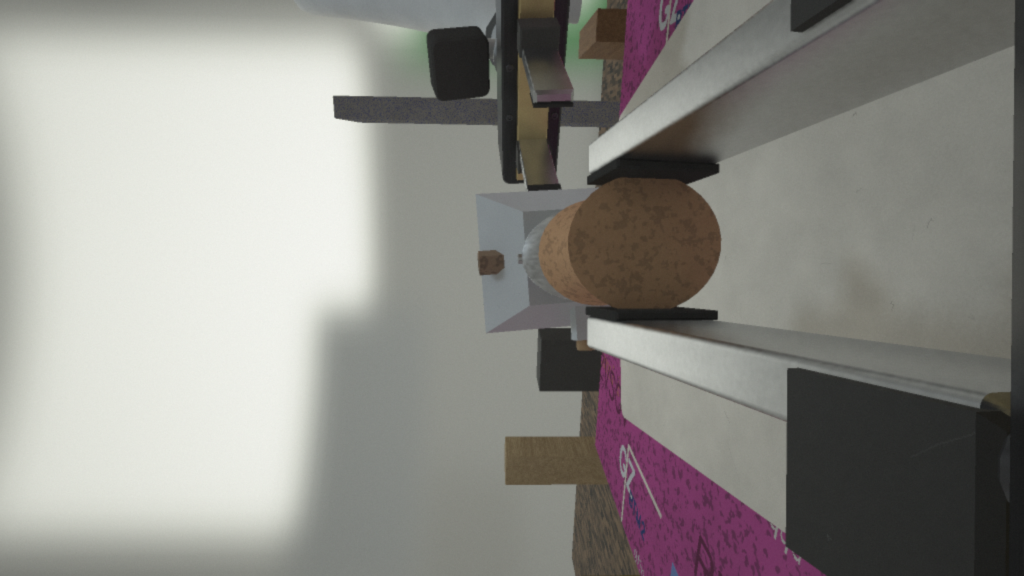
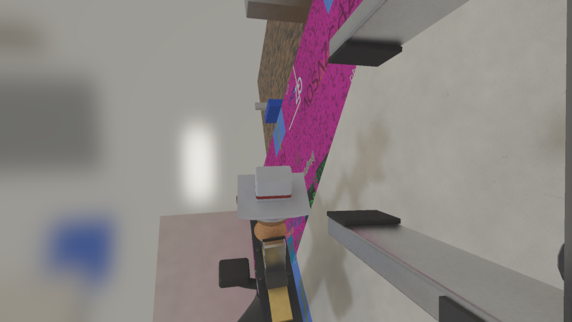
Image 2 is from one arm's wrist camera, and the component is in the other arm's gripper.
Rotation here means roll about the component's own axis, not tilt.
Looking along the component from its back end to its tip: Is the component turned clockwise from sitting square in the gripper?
no
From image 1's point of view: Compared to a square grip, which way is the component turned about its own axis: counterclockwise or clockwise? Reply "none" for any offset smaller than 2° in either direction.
counterclockwise
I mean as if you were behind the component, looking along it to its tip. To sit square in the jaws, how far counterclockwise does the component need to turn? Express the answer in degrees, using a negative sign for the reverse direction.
-5
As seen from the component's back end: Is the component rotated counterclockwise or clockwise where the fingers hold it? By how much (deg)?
counterclockwise, 5°
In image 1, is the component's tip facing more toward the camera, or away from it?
away
